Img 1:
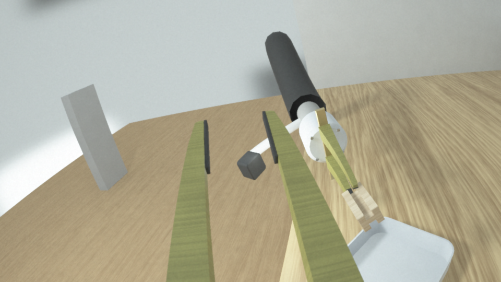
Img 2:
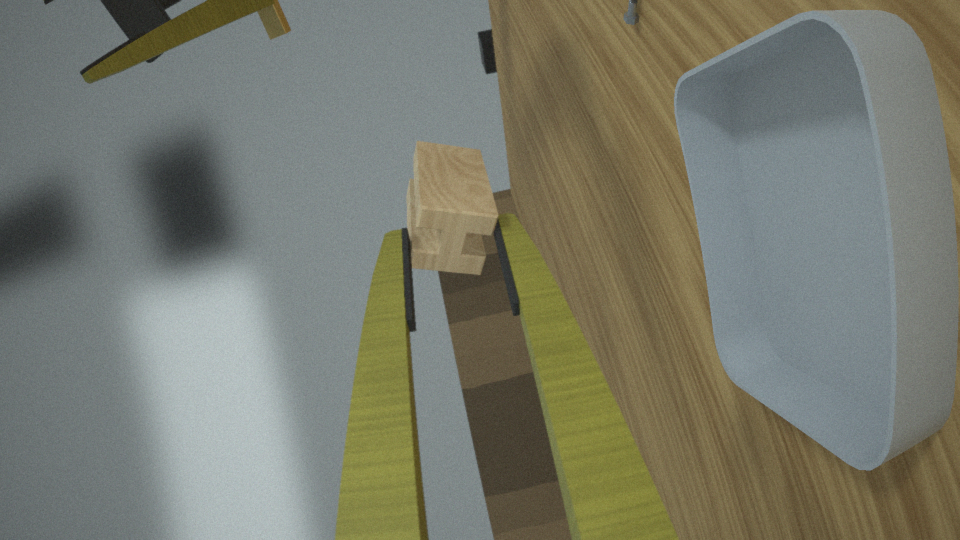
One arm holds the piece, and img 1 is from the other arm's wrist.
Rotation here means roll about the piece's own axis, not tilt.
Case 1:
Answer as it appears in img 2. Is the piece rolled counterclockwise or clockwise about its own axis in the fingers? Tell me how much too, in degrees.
clockwise, 18°

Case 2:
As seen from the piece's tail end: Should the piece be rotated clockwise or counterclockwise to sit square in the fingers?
counterclockwise
